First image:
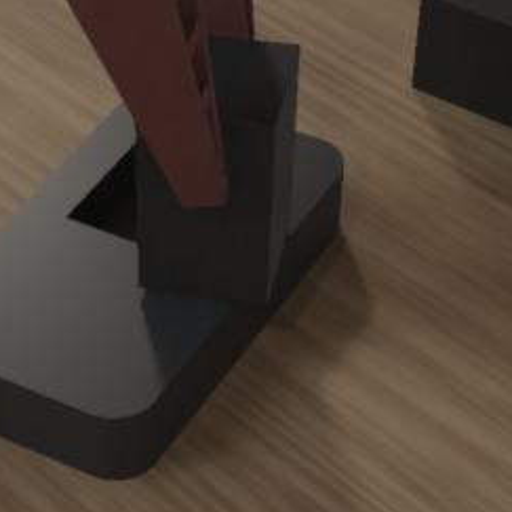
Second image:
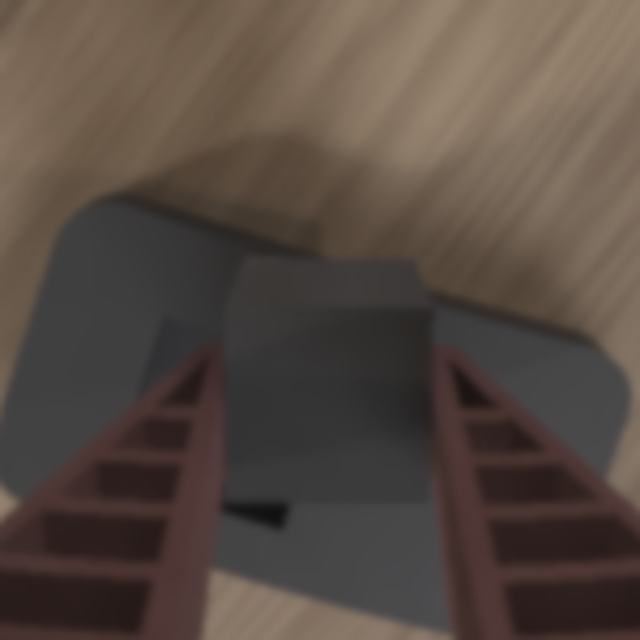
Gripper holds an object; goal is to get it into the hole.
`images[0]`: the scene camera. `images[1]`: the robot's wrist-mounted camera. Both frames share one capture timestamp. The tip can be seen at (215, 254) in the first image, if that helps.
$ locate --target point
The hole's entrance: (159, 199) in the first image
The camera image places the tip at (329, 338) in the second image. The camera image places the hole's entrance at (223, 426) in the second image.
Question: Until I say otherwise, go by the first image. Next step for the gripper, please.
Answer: Turn the object 18° clockwise, as seen from its rear end. Shift the object 11.8 mm left and 19.7 mm away from the camera. Then guide it straight in.
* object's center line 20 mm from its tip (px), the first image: (216, 177)
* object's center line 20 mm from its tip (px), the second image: (328, 366)
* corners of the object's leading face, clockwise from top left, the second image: (245, 256), (413, 257), (412, 417), (244, 416)
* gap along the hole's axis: 1.5 mm
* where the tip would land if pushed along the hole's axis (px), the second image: (329, 336)
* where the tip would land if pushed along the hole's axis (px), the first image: (215, 259)
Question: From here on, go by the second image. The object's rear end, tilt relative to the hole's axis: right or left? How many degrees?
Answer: 0°
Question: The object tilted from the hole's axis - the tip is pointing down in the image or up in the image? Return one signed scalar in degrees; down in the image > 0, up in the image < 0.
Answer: 0
